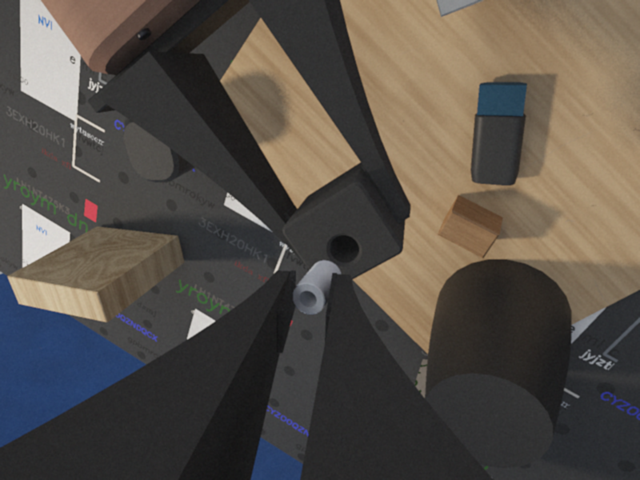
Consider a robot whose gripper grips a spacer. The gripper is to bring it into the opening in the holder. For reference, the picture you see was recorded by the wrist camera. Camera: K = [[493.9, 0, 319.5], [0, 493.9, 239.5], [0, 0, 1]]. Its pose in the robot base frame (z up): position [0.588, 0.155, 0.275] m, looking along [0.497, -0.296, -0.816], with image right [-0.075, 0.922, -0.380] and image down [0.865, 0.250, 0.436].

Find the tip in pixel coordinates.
[326, 275]
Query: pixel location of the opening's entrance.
[344, 250]
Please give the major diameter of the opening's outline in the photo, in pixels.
30
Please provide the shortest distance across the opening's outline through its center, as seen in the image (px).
27
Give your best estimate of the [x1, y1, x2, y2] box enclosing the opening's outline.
[329, 236, 358, 263]
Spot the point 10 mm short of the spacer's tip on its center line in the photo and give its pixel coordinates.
[316, 288]
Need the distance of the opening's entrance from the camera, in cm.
17.6 cm
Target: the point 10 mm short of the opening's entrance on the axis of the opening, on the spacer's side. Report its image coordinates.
[339, 261]
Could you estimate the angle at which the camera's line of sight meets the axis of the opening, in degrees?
23
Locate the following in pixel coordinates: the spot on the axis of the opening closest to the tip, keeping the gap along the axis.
[336, 269]
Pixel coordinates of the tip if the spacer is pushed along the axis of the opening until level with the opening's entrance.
[334, 255]
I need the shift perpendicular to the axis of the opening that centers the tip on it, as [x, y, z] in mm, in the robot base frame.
[-2.8, 3.0, -1.0]
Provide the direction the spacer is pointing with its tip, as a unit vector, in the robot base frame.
[0.13, -0.05, -0.99]
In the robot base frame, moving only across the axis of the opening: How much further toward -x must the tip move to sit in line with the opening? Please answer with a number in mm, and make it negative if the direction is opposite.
2.8
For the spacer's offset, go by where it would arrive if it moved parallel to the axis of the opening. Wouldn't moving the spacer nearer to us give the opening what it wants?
Yes
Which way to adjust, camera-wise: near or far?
Near.
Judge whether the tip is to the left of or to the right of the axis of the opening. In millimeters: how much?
2.4 mm left
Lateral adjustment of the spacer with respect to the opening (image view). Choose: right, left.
Right
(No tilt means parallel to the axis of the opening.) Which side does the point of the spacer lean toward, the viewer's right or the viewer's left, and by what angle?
The viewer's right, 7°
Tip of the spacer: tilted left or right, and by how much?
Right by 7°
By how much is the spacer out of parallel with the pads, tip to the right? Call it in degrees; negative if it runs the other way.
13
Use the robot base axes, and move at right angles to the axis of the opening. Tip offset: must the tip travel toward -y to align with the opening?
No
